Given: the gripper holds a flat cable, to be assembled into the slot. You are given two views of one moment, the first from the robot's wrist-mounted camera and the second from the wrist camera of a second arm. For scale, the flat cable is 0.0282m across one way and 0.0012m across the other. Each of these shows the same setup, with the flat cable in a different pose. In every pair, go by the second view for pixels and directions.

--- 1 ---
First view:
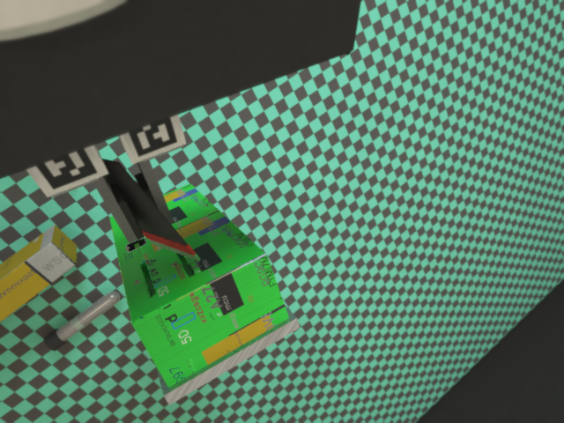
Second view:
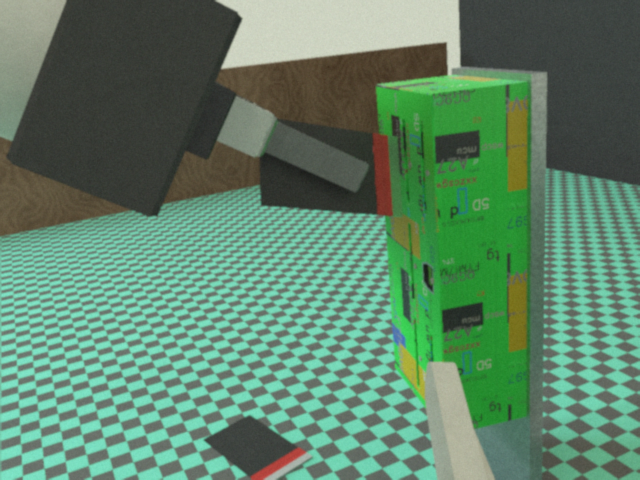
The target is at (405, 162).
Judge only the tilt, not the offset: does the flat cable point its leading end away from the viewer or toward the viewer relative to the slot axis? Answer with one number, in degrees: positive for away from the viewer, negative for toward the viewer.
16
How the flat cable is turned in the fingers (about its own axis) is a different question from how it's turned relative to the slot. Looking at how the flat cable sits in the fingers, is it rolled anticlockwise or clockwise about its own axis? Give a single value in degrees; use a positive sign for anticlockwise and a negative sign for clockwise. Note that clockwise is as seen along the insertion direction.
28

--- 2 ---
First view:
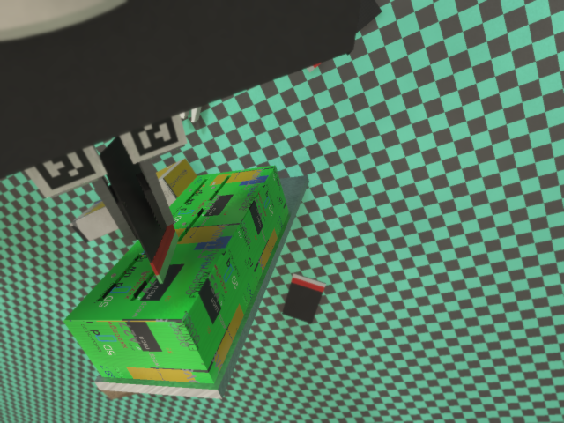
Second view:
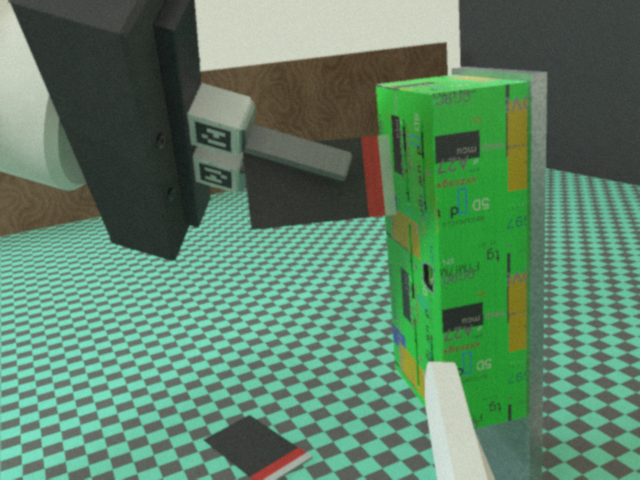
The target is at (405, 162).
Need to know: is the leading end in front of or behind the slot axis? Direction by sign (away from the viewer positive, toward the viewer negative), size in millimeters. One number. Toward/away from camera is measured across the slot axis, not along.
7.6
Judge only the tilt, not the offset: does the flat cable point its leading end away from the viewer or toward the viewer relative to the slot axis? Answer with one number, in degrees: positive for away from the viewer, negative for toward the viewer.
-2
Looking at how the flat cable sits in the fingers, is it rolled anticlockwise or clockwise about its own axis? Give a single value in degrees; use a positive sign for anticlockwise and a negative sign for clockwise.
-27

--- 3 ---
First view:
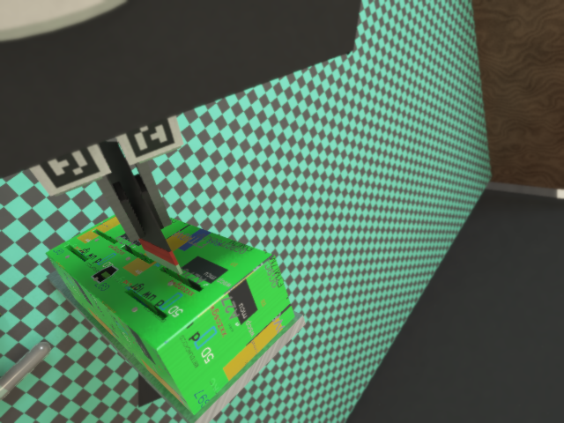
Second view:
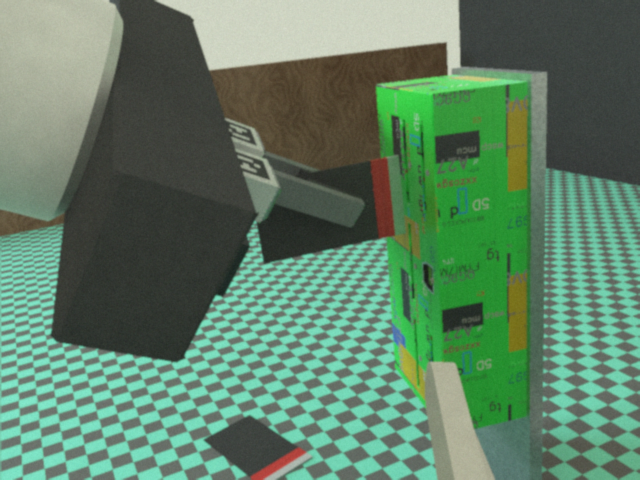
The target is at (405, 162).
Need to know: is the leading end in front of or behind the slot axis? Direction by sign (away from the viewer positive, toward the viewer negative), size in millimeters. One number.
3.3
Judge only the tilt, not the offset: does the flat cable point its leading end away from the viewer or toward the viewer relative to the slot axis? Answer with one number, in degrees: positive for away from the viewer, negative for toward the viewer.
-1
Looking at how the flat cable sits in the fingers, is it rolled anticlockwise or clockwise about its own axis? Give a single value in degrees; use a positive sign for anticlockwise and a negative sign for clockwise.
17
